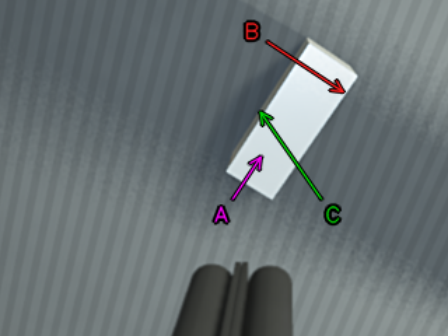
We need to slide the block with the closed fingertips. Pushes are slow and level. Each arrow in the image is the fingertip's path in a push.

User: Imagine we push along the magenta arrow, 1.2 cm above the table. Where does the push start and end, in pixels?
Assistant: From (232, 199) to (260, 157)

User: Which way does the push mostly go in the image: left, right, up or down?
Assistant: up

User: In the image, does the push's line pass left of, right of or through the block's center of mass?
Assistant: Through it

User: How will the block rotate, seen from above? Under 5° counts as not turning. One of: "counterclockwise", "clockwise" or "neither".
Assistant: neither
